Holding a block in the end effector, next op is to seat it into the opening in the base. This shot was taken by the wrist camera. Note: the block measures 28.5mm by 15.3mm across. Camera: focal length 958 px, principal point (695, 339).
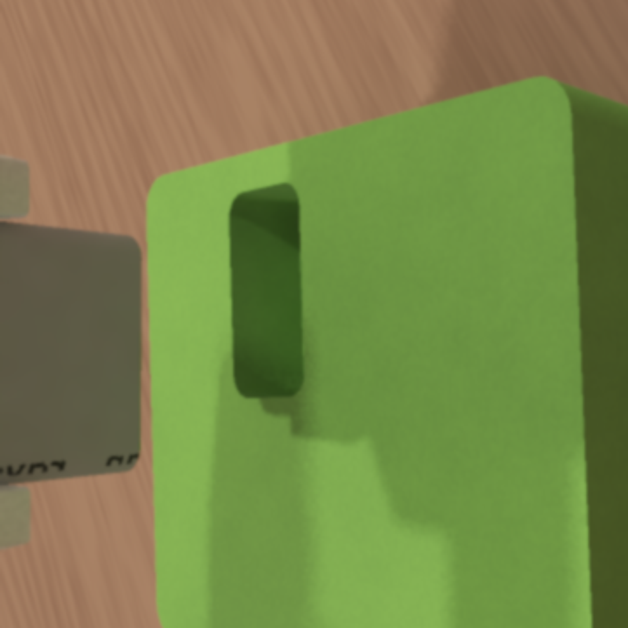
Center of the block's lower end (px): (104, 353)
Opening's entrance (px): (265, 292)
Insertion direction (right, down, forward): [0.54, 0.00, 0.84]
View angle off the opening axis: 57°
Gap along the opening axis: 21.6 mm
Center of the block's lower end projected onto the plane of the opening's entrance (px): (266, 351)
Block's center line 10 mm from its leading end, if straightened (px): (11, 354)
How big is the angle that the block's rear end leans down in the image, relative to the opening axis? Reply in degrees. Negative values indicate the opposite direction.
-1
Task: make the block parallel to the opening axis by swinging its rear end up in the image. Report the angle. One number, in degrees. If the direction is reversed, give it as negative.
-1
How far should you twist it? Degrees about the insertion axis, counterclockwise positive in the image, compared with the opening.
+2
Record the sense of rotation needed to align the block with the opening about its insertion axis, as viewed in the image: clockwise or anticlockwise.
anticlockwise
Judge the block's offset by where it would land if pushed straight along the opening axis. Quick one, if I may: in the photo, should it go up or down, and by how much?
Up, 8.4 mm
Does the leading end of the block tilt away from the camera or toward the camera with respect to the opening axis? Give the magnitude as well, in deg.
Away, 5°
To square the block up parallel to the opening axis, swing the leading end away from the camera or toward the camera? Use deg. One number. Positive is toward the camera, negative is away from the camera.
5
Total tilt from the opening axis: 5°
